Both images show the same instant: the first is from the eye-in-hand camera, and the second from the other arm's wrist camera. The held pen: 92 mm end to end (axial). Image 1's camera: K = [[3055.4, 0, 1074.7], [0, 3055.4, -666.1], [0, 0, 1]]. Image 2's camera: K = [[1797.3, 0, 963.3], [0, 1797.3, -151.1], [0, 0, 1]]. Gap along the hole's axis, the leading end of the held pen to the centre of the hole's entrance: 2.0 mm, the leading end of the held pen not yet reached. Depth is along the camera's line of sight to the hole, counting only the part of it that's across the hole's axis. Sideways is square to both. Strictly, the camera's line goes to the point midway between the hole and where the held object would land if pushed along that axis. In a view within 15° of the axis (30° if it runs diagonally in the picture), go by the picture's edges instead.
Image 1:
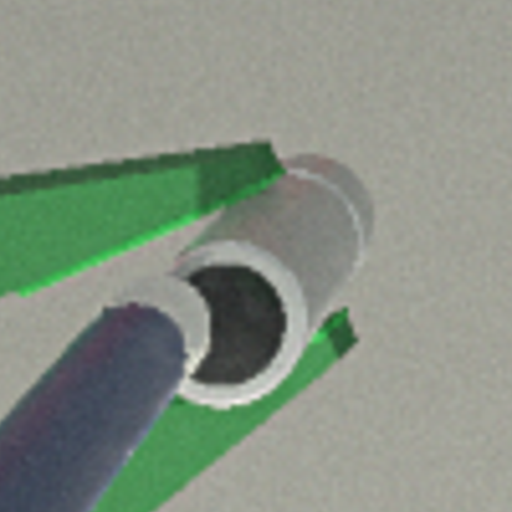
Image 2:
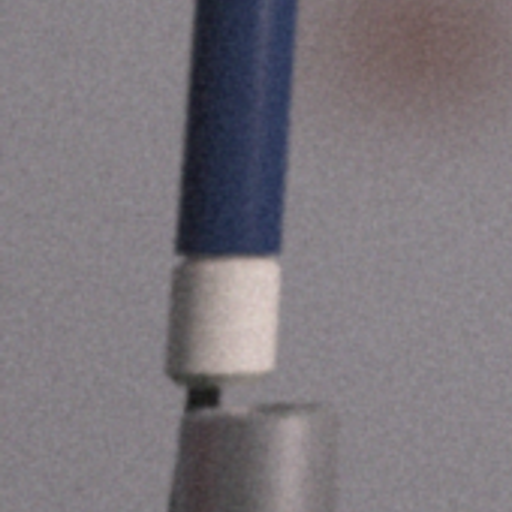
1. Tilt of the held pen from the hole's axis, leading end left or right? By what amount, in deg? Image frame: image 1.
1° left

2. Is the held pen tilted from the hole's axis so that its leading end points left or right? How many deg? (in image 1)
1° left

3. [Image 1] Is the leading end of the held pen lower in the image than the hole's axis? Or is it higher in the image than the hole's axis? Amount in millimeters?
0.5 mm higher

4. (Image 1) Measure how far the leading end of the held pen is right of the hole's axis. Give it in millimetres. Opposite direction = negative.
-4.0
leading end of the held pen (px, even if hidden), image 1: x=158, y=326
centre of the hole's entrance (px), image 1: x=224, y=325
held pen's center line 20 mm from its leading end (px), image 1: x=94, y=405
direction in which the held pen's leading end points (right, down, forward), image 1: [-0.10, 0.08, 0.99]
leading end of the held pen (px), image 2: x=218, y=385
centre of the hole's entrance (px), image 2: x=261, y=408
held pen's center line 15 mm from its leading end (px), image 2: x=234, y=174
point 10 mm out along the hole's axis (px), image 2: x=269, y=269
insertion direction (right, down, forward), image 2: [0.03, 0.98, -0.22]
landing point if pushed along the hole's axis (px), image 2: x=216, y=413
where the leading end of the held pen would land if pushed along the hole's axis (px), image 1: x=164, y=319

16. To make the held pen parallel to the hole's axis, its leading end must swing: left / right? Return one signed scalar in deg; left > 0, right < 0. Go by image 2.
-1
